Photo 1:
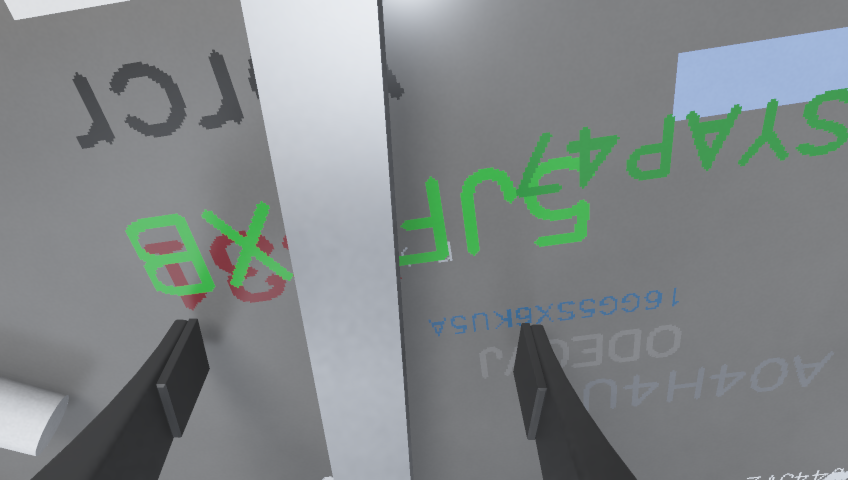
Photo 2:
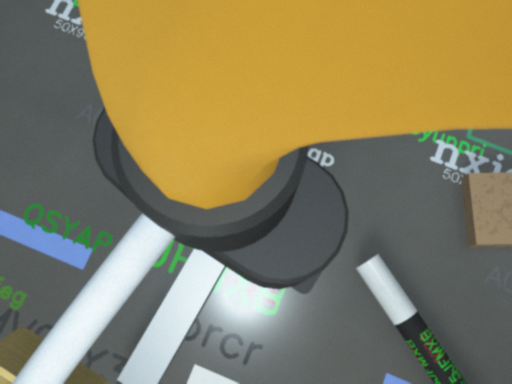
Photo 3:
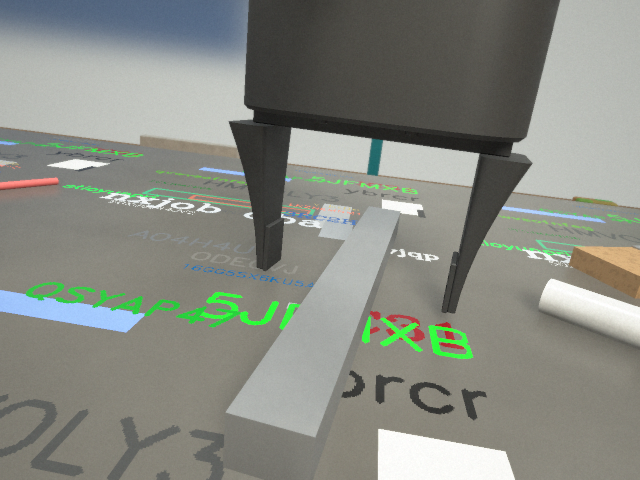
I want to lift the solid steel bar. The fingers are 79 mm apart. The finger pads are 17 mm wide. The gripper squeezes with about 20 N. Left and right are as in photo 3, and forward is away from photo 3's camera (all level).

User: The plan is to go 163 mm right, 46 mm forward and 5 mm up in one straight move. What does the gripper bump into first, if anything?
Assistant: The solid steel bar
